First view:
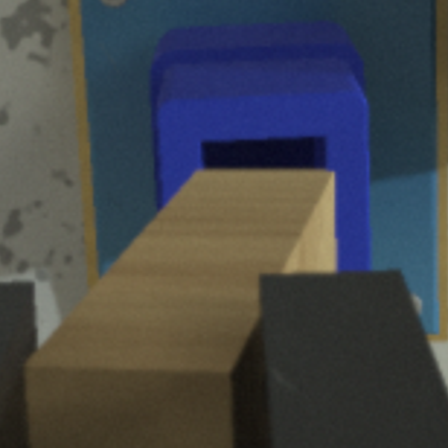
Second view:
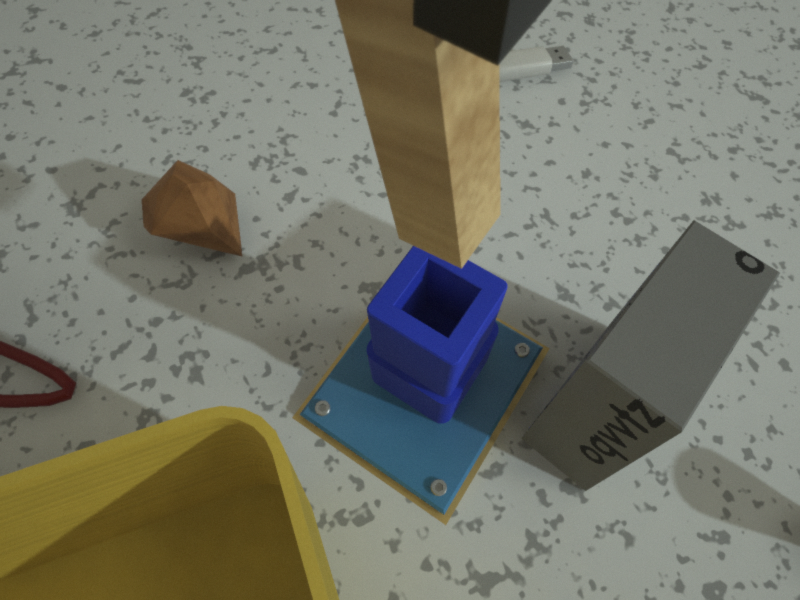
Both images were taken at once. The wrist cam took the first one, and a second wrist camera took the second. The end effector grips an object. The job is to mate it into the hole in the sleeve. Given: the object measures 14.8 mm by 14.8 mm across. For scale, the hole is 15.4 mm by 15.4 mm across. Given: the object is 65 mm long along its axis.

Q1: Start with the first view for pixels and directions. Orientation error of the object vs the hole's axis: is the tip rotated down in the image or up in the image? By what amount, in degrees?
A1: 0°
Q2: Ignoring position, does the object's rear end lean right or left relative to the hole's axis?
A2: Left
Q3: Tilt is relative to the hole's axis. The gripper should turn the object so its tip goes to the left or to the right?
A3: So the tip goes to the left.
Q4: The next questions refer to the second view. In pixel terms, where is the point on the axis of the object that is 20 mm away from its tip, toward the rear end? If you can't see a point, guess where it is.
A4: [439, 155]
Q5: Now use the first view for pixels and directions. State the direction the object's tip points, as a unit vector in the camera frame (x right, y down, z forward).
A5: [0.18, -0.28, 0.94]
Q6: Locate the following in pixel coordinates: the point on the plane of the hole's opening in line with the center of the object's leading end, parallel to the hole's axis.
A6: [260, 180]
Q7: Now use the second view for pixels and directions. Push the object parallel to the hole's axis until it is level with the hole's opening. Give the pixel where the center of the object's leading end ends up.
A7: [441, 288]
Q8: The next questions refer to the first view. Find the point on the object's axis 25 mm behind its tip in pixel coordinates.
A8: [227, 304]
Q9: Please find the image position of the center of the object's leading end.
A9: [266, 237]
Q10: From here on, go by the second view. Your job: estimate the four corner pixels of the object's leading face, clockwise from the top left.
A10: [438, 188], [500, 214], [461, 268], [398, 238]
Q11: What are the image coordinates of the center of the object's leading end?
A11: [449, 226]
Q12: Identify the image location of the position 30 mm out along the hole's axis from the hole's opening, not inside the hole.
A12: [445, 232]
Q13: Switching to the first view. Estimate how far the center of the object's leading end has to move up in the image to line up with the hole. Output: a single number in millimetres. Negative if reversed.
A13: -3
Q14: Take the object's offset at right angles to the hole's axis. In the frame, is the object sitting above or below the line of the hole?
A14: Above
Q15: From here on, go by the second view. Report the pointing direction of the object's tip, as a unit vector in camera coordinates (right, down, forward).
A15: [0.15, 0.50, 0.85]
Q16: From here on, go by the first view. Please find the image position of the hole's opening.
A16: [264, 200]
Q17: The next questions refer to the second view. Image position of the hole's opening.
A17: [437, 296]
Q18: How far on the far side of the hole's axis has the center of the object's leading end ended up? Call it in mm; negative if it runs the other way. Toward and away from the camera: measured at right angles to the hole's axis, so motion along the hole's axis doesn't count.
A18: +2
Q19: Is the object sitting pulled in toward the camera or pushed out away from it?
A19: Pushed out away from the camera, 2 mm.
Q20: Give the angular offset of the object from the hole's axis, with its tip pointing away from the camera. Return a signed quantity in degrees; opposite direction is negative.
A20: -5
